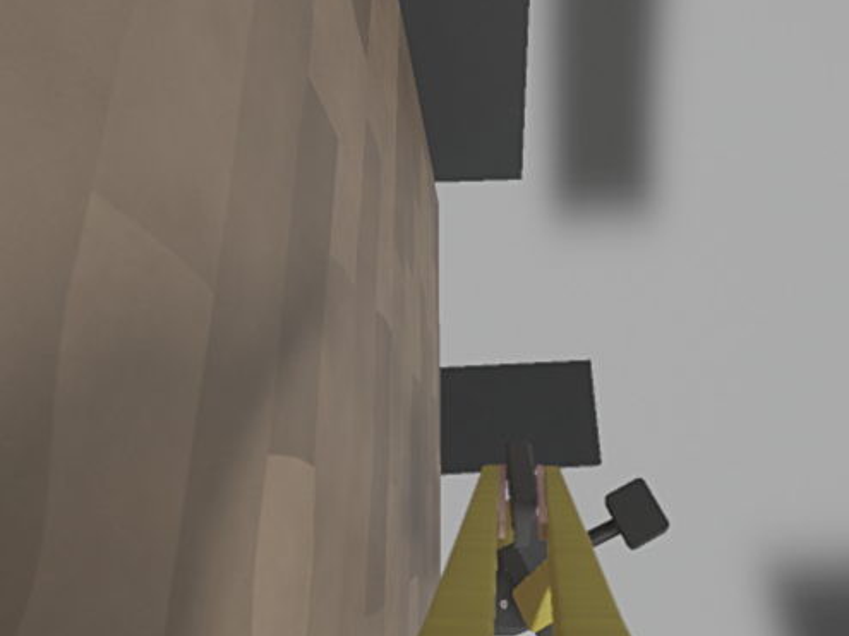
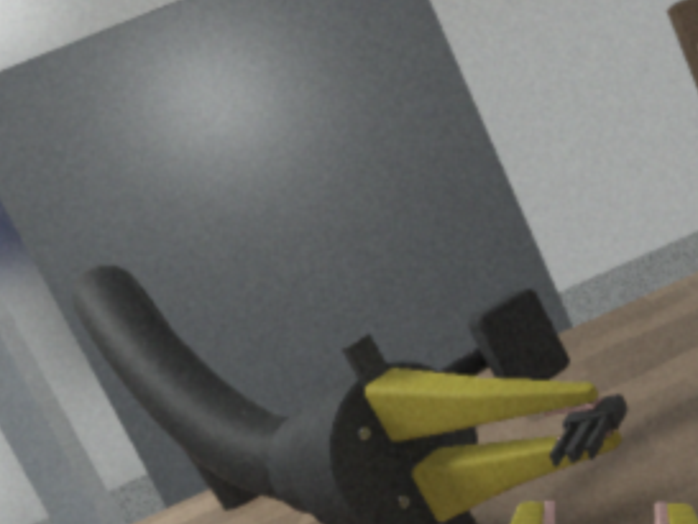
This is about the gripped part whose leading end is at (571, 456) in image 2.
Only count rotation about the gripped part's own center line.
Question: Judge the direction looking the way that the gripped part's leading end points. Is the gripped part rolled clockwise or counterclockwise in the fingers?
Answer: counterclockwise
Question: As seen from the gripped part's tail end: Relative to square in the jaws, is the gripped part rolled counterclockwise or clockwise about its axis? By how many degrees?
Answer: 7° counterclockwise
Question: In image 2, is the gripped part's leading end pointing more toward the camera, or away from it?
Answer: toward
